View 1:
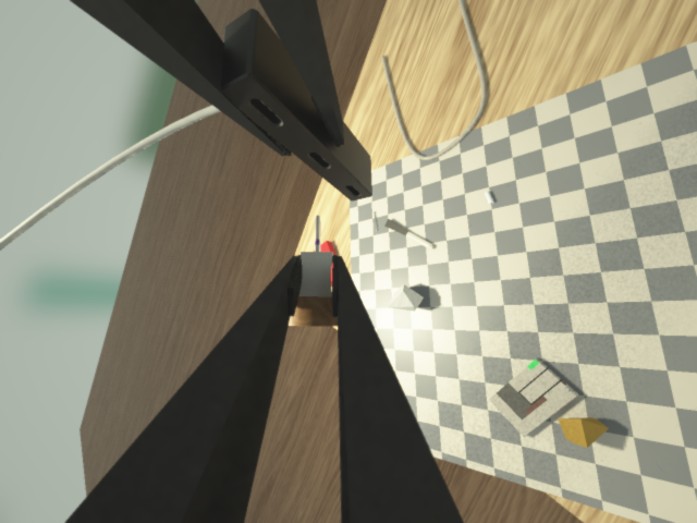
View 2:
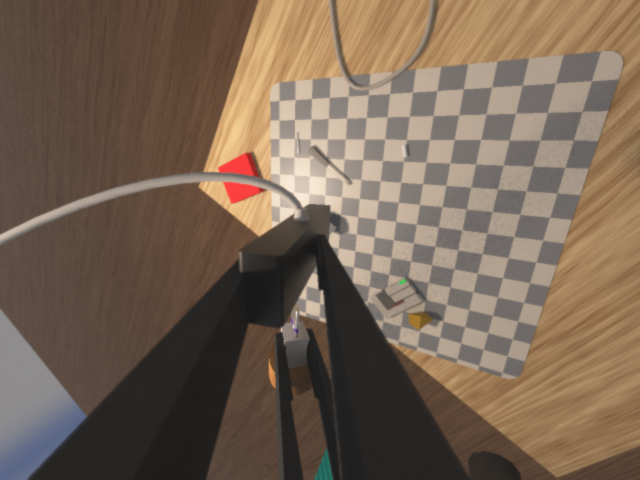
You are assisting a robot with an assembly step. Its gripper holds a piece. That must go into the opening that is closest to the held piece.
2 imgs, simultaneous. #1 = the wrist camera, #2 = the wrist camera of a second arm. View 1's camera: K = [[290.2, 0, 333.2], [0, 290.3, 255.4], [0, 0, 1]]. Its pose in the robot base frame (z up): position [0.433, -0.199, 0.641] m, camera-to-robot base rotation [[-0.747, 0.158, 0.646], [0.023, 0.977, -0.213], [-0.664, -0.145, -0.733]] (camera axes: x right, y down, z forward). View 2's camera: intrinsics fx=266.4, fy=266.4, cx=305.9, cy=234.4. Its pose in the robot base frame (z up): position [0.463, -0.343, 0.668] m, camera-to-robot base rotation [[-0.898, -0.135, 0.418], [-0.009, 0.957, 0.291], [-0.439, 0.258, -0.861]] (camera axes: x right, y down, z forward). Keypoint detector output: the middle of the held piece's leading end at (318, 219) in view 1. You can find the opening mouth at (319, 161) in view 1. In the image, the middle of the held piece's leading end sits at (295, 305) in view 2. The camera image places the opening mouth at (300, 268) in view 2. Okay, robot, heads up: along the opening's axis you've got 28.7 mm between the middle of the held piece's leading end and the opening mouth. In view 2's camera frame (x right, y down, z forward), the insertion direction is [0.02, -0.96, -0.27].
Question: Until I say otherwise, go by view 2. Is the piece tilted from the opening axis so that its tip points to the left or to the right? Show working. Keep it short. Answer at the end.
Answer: Tip at (295, 305)
50 mm back along its center line: (292, 367)
If it were straight, that would be at (294, 370)
The difference has a component of 2.4 px to the left
At about 1.45 px/mm, that's 2.4 / 1.45 = 1.7 mm
Its rear end leans asin(1.7 / 50) = 2° that way, so its tip points to the right
Answer: Right
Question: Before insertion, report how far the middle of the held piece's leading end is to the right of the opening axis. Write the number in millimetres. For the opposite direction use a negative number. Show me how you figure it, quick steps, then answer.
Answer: Tip at (295, 305), opening at (300, 268)
Gap along the axis ≈ 28.7 mm
Pushed straight in, it lands at (295, 263)
Its miss has a component of 4.7 px to the left
Scale that way ≈ 1.69 px/mm
Offset = 4.7 / 1.69 = 2.8 mm
Answer: -2.8
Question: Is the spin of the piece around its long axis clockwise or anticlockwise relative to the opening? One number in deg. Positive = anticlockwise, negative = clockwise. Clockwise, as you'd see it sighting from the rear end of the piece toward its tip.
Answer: -29
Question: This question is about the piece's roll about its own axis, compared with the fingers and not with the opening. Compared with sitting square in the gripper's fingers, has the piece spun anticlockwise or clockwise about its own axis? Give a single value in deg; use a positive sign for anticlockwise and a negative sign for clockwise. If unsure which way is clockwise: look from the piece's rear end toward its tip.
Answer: 1
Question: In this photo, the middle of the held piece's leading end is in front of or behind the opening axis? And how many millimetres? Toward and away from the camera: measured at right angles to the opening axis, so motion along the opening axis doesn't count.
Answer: Behind, 7.7 mm
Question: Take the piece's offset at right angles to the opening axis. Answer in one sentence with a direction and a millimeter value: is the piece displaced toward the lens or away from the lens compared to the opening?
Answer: It is displaced 7.7 mm away from the lens.
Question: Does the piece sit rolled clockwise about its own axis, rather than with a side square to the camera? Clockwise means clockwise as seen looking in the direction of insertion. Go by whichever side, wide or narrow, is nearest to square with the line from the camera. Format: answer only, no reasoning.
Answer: Yes
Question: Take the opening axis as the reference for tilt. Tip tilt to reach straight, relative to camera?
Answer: 3° away from the camera.
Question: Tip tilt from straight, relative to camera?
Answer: 3° toward the camera.
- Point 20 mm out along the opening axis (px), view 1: (319, 196)
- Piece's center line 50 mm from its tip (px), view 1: (316, 316)
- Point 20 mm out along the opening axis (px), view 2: (300, 299)
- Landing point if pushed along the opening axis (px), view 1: (318, 169)
